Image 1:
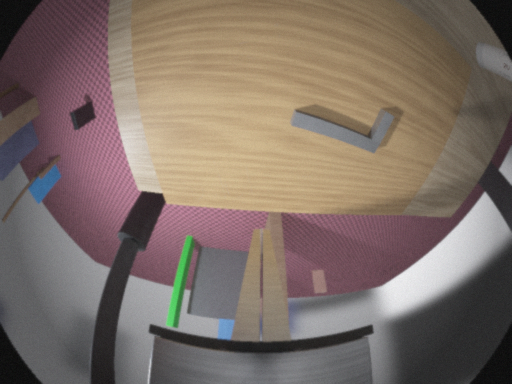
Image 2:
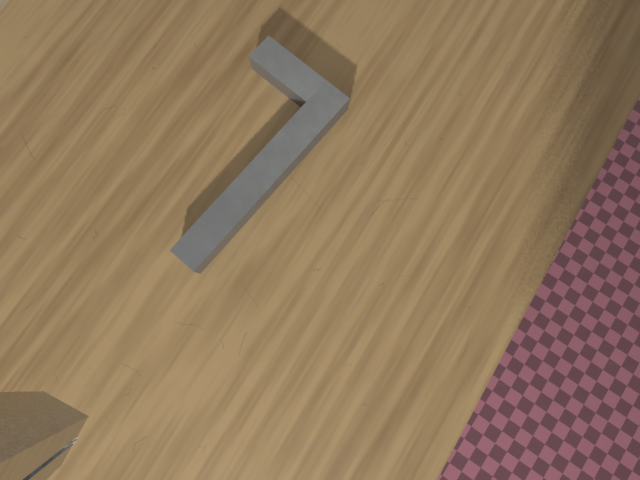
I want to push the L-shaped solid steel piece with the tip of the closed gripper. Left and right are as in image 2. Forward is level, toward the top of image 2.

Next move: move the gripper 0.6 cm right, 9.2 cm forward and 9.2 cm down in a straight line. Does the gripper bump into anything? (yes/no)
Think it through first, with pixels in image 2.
Path of the gripper's tip: (55, 426) to (216, 161)
Height above the table: 13.1 cm to 3.9 cm
Nothing is in the way.
Answer: no
